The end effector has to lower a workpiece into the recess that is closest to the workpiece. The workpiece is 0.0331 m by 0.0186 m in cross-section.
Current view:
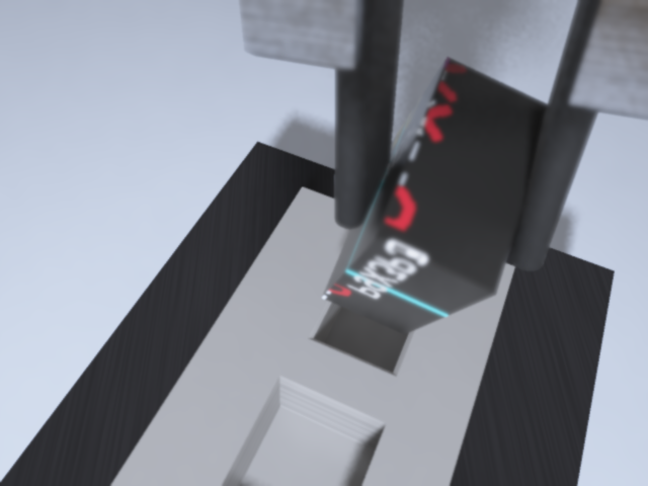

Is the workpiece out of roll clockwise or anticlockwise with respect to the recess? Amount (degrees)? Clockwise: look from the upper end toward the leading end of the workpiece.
4° anticlockwise
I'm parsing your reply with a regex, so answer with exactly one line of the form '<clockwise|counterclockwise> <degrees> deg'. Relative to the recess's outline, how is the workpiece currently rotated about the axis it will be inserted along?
counterclockwise 4 deg
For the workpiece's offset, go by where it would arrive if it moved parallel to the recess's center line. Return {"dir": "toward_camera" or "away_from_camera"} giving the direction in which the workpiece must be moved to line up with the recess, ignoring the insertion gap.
{"dir": "away_from_camera"}
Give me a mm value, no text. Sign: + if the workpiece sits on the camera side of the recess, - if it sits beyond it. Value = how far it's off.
1
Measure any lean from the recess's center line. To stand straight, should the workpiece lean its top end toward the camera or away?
away
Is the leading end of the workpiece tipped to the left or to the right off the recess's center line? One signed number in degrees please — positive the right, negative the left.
-12
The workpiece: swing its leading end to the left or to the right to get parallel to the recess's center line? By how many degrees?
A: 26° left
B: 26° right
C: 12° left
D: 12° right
D
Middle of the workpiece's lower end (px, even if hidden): (389, 246)
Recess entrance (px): (379, 295)
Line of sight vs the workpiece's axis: 23°
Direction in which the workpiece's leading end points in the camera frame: [-0.18, 0.28, 0.94]
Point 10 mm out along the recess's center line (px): (385, 272)
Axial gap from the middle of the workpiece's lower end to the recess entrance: 22 mm
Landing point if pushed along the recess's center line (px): (376, 299)
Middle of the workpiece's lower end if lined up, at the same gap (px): (392, 242)
